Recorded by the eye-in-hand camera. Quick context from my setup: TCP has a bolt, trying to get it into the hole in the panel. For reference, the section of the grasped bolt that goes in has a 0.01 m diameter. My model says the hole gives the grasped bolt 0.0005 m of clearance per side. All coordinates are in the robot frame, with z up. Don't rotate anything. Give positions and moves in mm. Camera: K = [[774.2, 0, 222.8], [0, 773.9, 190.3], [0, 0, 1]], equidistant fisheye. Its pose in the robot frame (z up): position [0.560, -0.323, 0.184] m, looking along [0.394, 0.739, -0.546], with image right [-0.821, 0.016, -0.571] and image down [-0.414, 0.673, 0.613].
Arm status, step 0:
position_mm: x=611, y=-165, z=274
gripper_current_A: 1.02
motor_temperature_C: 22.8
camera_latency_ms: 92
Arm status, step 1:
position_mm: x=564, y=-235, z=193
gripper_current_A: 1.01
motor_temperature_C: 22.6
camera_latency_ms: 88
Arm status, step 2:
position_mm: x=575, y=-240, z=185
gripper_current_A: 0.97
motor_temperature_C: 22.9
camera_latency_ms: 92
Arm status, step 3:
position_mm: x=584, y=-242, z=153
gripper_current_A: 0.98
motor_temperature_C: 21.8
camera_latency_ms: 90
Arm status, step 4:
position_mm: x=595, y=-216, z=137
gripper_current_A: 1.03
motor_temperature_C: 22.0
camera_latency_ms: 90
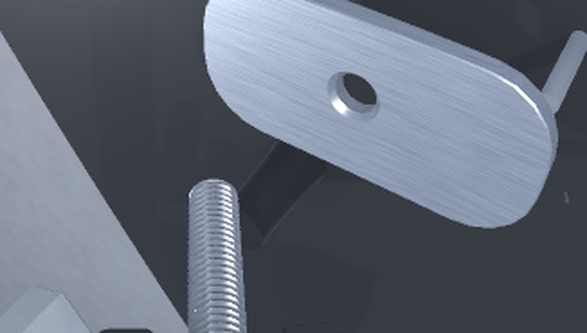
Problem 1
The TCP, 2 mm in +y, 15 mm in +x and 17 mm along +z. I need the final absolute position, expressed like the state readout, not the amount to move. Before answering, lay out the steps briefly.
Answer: Now at x=595, y=-216, z=137
Move by x=15, y=2, z=17
x: 595 + 15 = 610
y: -216 + 2 = -214
z: 137 + 17 = 154
=> x=610, y=-214, z=154
